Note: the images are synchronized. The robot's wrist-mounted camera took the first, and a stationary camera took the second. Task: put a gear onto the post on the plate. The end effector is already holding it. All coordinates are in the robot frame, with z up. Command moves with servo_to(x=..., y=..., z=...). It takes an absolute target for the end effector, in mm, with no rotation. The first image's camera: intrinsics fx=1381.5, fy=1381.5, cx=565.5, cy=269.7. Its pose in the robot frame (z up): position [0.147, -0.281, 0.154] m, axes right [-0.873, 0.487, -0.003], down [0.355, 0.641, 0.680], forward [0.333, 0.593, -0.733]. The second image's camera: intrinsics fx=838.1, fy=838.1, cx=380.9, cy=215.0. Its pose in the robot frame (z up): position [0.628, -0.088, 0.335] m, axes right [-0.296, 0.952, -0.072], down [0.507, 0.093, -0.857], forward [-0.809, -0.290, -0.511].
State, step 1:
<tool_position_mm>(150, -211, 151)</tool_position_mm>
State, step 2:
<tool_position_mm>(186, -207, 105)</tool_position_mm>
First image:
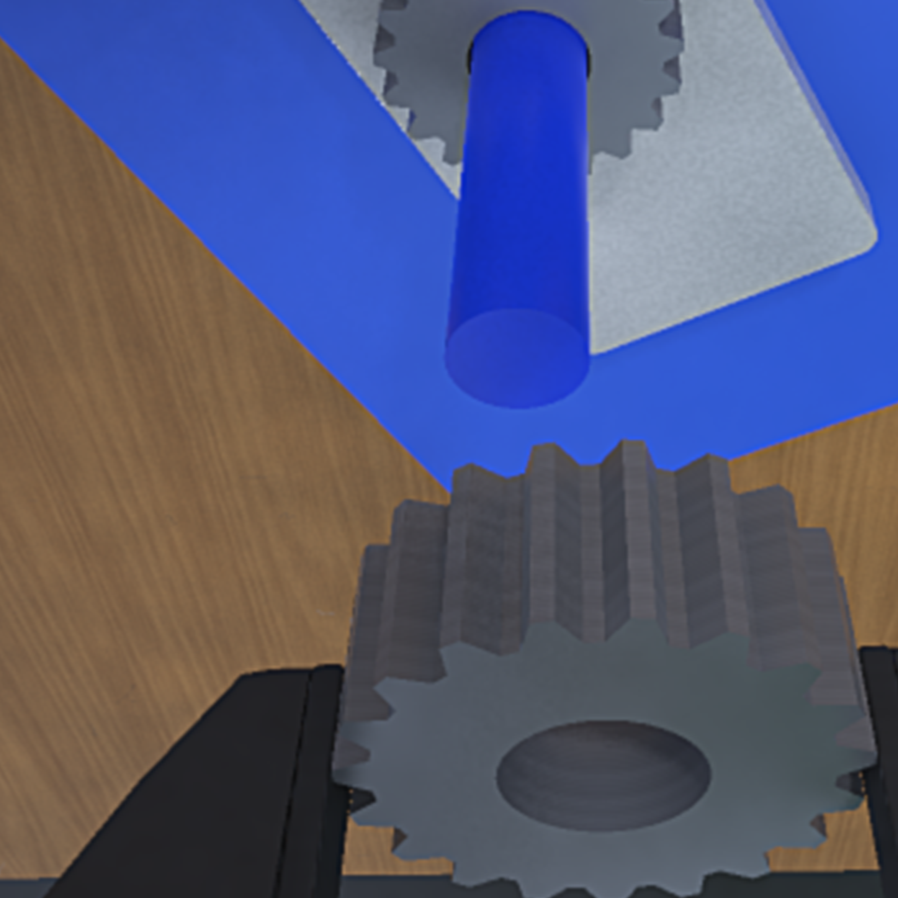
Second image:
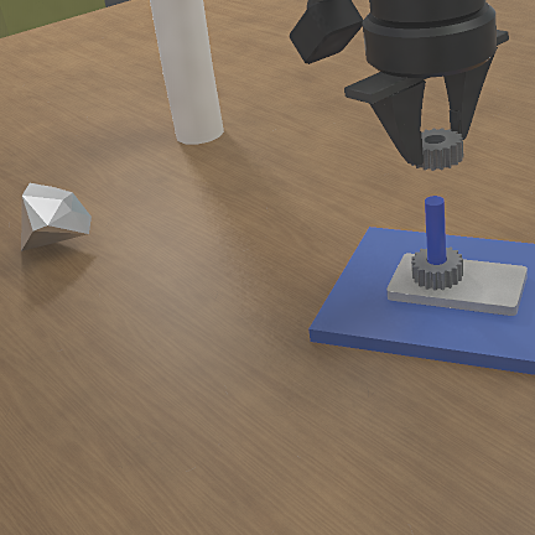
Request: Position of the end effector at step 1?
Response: (150, -211, 151)
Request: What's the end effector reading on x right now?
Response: 186
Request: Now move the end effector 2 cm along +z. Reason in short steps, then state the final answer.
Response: Now at (186, -207, 105)
Move by (0, 0, 20)
x: 186 + 0 = 186
y: -207 + 0 = -207
z: 105 + 20 = 125
Answer: servo_to(x=186, y=-207, z=125)
